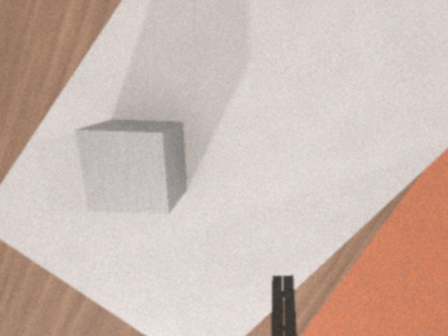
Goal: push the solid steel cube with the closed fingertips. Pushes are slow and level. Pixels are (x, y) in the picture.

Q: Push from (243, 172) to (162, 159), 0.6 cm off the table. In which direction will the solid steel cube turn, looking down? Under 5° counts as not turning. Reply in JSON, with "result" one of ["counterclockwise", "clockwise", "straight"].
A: {"result": "straight"}
